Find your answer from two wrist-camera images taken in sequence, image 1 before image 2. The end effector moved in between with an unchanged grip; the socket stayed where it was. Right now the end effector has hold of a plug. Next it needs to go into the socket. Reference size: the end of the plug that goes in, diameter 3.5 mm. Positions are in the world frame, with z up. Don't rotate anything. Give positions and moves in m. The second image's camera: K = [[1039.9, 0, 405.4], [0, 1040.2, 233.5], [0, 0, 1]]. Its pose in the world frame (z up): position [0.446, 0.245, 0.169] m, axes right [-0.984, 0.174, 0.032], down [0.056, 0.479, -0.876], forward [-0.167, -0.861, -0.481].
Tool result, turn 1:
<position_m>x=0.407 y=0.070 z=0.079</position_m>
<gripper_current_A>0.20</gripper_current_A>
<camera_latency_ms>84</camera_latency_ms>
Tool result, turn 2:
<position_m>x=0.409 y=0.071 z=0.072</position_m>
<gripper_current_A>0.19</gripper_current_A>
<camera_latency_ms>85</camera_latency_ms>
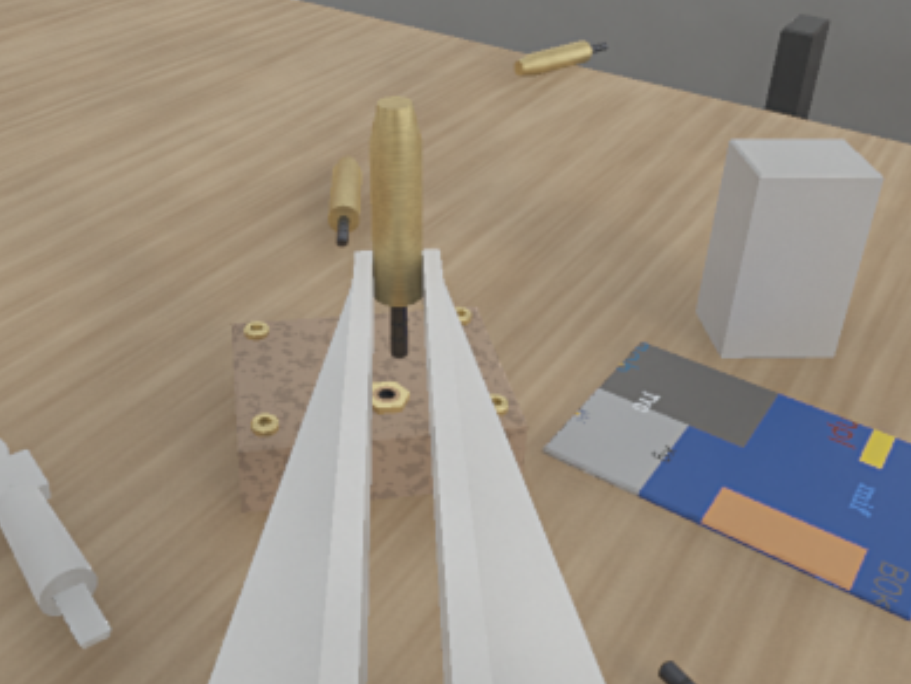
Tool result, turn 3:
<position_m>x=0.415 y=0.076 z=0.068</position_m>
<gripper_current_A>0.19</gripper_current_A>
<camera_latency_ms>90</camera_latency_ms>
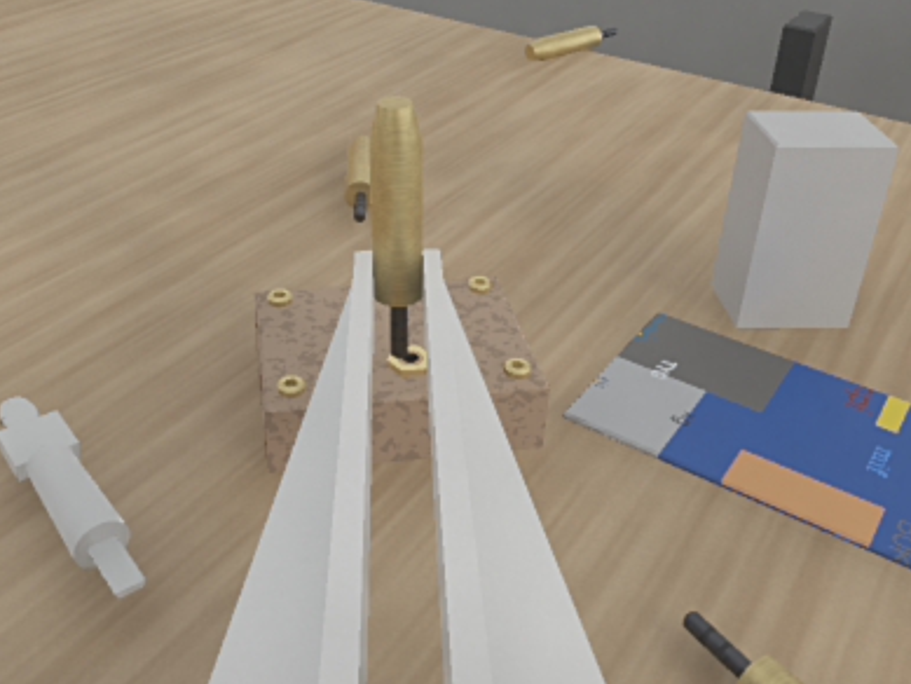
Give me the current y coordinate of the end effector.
0.076 m

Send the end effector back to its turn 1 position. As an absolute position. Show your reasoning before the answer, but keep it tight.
Now at x=0.415 y=0.076 z=0.068
Move by x=-0.008 y=-0.006 z=0.011
x: 0.415 - 0.008 = 0.407
y: 0.076 - 0.006 = 0.070
z: 0.068 + 0.011 = 0.079
Answer: x=0.407 y=0.070 z=0.079

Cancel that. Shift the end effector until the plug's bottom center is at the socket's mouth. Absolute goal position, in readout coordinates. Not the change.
x=0.411 y=0.067 z=0.061
